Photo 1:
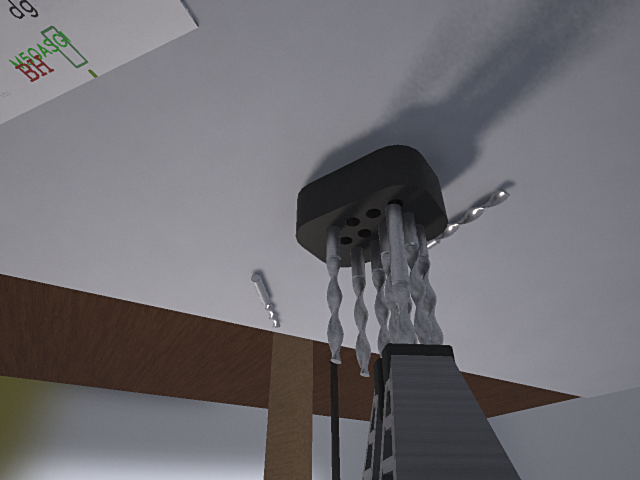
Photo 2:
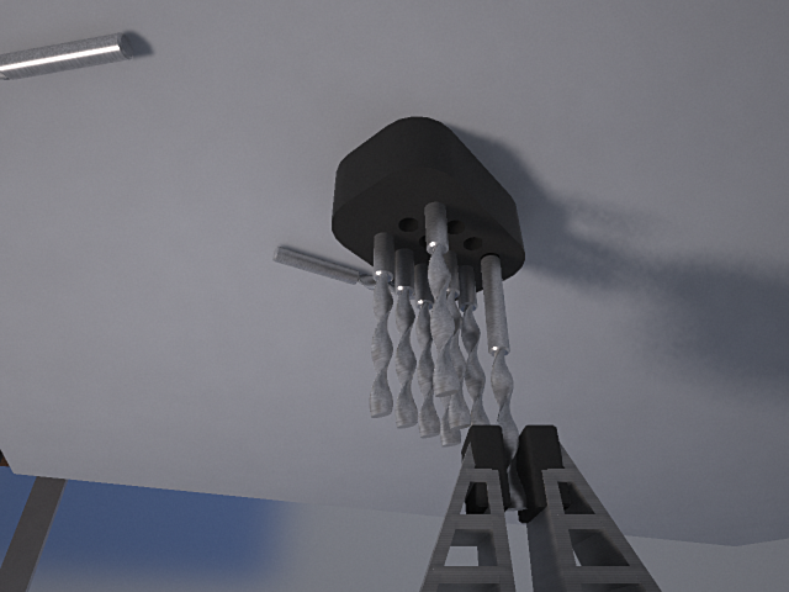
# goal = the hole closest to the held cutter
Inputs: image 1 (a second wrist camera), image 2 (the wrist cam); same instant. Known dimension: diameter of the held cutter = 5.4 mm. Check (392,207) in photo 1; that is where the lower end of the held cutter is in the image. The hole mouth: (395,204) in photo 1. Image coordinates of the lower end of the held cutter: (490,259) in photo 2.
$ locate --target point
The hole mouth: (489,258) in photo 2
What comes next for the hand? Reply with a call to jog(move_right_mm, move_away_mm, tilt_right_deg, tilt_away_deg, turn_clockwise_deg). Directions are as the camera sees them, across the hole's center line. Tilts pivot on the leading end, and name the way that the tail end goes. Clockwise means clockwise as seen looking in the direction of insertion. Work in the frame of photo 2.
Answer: jog(-0.1, 1.0, 2, 1, 0)
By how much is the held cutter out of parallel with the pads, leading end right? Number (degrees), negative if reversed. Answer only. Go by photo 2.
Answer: +2
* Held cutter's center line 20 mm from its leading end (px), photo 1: (398,256)
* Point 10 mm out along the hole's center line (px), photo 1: (398,227)
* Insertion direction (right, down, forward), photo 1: [0.00, -0.82, 0.57]
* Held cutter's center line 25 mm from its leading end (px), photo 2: (497,335)
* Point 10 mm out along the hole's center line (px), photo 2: (493,286)
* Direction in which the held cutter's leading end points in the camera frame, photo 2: [0.03, -0.82, 0.58]
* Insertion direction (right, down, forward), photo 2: [0.00, -0.82, 0.57]
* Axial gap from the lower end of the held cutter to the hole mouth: 1.2 mm
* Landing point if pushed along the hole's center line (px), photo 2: (489,256)
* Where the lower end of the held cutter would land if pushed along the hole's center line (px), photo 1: (392,204)
